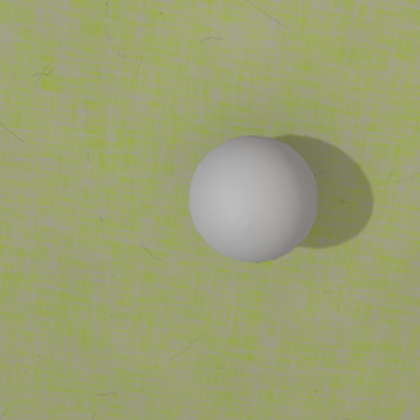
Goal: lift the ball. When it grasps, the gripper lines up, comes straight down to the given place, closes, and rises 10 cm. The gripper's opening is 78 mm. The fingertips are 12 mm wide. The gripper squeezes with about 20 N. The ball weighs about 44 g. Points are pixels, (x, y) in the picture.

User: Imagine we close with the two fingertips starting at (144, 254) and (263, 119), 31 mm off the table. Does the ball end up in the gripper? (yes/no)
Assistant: no
